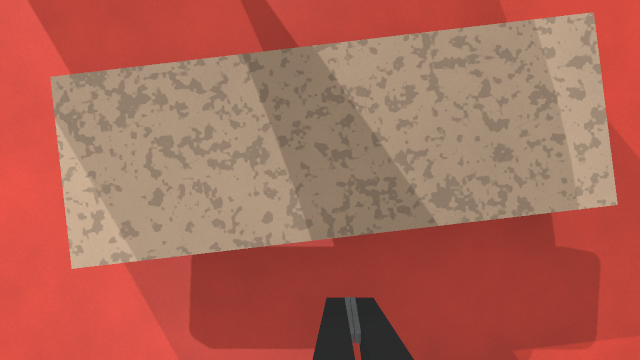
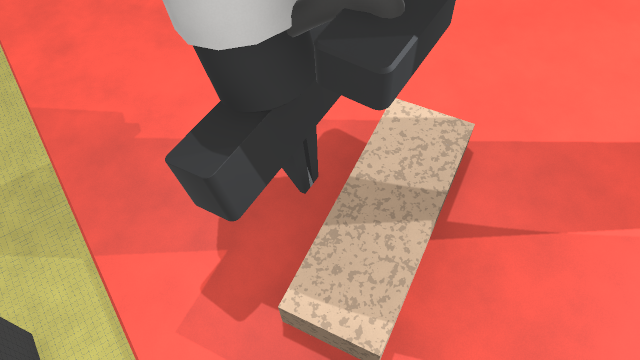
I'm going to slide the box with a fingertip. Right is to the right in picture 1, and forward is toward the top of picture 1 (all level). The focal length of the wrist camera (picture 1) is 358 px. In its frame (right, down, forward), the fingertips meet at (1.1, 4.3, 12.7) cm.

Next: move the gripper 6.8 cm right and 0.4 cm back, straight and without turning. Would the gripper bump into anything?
No

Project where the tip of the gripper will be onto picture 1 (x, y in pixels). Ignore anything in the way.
(541, 312)
